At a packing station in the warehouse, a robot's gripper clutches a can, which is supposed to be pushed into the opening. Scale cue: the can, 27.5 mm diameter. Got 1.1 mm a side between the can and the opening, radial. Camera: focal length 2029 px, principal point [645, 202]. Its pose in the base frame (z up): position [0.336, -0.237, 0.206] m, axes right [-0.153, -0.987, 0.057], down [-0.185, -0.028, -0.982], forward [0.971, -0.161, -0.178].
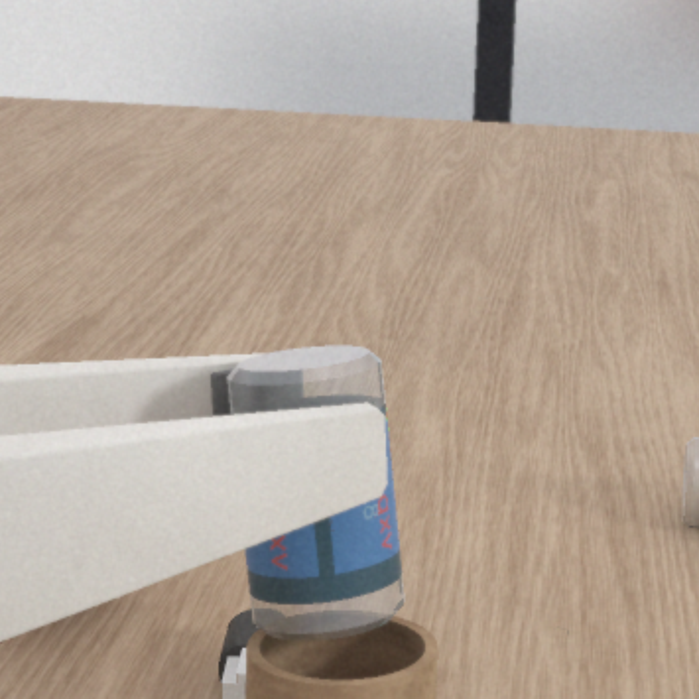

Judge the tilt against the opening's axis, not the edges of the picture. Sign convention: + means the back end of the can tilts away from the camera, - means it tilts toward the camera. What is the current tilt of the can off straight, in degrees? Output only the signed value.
+5.4
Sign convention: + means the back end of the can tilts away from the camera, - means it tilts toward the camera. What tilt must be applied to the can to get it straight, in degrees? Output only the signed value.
-5.4
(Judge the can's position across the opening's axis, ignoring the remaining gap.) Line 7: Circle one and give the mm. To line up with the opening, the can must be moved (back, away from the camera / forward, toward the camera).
Forward, toward the camera, 5 mm
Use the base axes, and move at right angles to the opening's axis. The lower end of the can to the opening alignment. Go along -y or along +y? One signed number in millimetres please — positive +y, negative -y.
-2
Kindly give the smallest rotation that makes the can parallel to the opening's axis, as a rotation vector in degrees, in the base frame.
[7, -5, 0]
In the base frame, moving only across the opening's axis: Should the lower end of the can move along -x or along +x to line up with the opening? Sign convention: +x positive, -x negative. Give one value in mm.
-5
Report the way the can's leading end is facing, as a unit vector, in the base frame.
[-0.10, -0.12, -0.99]
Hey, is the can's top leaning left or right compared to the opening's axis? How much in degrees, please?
7.3° left
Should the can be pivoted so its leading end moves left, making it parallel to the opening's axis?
yes
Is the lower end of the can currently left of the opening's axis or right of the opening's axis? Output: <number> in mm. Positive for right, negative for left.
-2
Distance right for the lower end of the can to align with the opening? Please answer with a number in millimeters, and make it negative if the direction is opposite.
2
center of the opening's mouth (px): [342, 646]
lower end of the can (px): [330, 619]
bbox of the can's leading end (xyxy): [265, 600, 394, 641]
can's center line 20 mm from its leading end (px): [319, 512]
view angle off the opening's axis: 67.2°
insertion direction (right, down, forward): [-0.06, 0.98, 0.18]
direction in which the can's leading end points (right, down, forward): [0.08, 0.99, 0.10]
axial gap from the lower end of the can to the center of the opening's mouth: 3 mm
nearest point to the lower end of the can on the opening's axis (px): [343, 631]
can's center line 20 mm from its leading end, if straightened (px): [333, 514]
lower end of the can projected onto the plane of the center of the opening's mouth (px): [329, 634]
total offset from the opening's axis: 6 mm
